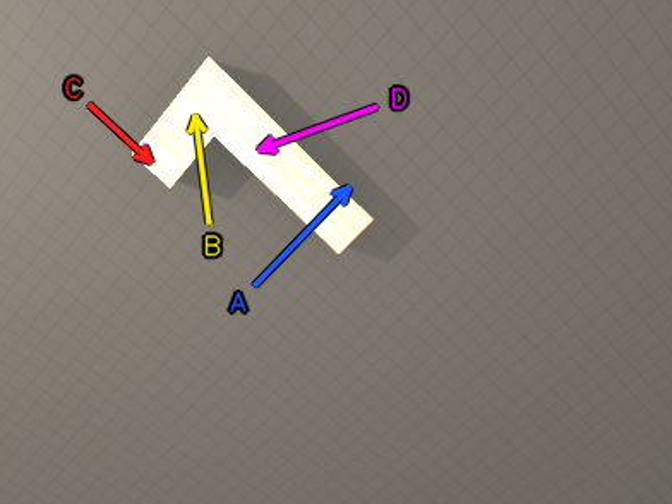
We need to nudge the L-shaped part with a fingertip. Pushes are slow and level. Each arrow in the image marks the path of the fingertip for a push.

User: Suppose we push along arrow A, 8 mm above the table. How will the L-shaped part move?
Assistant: It slides, and turns counterclockwise by about 30° (seen from above).
